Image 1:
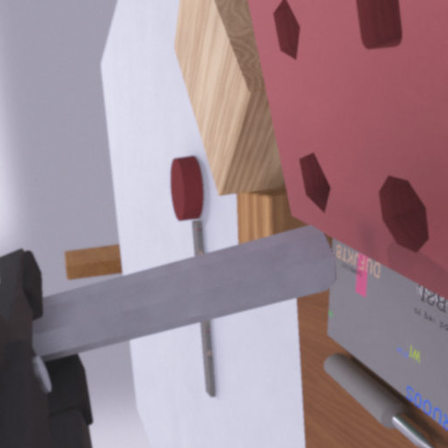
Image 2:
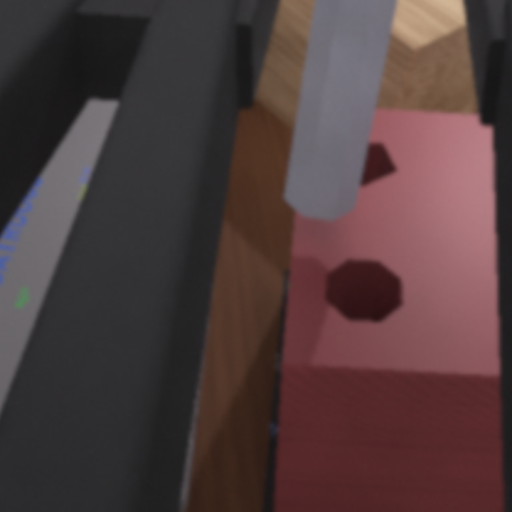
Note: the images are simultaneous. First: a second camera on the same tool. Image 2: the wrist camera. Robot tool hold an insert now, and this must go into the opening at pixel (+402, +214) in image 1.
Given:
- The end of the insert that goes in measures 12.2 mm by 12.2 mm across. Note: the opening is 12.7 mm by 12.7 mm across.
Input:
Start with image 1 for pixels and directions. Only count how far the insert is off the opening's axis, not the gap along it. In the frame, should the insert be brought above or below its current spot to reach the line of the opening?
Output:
Above
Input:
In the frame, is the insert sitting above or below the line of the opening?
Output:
Below
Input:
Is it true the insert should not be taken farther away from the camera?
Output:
Yes
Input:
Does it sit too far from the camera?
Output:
Yes.
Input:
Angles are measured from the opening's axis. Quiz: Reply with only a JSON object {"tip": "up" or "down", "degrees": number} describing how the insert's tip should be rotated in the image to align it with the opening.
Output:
{"tip": "up", "degrees": 4.1}
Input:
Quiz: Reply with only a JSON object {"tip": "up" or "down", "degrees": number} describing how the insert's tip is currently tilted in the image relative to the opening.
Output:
{"tip": "down", "degrees": 4.1}
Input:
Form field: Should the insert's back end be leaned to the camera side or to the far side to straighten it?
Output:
The back end should be leaned 2.1° to the far side.
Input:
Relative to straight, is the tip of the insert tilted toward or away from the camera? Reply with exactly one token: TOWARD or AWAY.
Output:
AWAY
